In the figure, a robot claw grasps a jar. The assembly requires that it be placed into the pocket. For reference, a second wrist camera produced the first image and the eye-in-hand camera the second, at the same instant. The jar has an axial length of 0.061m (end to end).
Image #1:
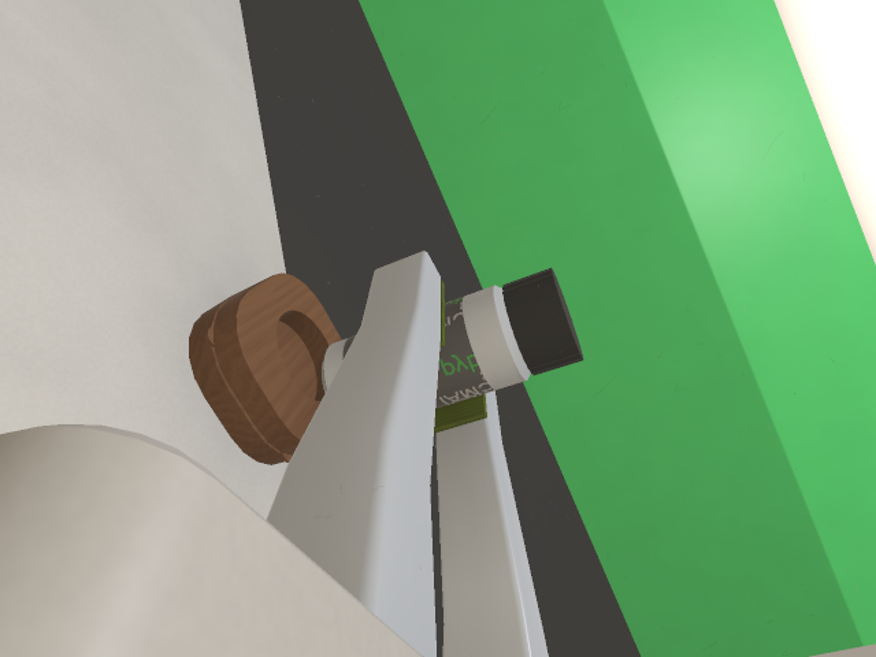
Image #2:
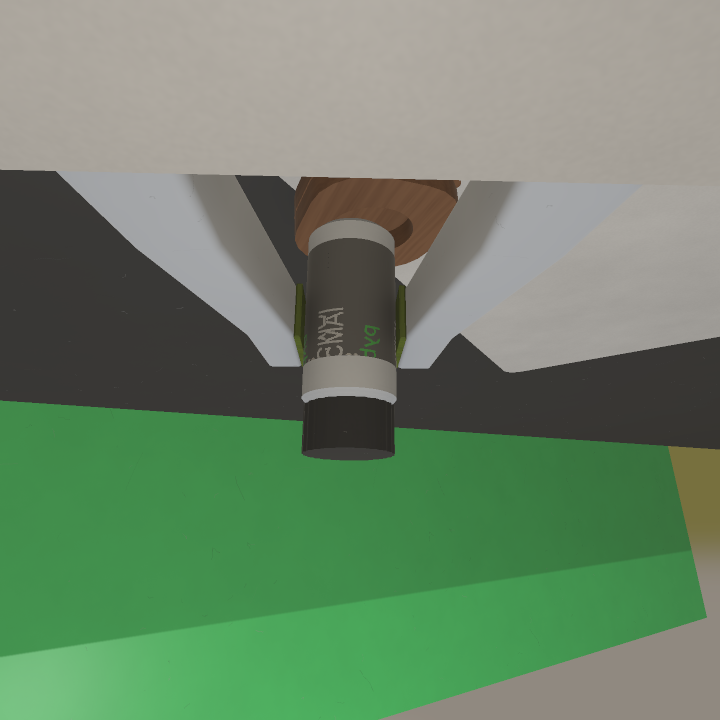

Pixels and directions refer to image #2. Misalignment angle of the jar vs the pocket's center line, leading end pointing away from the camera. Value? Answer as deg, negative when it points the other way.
1
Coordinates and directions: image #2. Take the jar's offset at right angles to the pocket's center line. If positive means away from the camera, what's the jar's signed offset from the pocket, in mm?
-12.2 mm
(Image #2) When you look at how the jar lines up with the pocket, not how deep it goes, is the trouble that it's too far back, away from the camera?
No
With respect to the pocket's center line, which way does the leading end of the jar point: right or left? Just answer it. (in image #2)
right
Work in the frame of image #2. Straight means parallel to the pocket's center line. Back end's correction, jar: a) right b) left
a
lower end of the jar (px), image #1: (342, 388)
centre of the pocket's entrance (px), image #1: (308, 355)
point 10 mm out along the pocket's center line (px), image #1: (338, 342)
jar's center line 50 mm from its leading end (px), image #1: (523, 328)
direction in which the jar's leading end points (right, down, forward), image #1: [-0.91, 0.32, 0.26]
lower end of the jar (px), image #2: (351, 238)
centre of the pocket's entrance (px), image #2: (369, 232)
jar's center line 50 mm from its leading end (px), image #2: (348, 411)
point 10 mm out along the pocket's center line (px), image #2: (371, 261)
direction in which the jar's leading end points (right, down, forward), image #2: [0.01, -0.95, 0.31]
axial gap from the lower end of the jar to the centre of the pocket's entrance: 8.8 mm
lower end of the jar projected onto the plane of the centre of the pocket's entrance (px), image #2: (350, 211)
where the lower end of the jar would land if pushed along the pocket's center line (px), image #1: (315, 399)
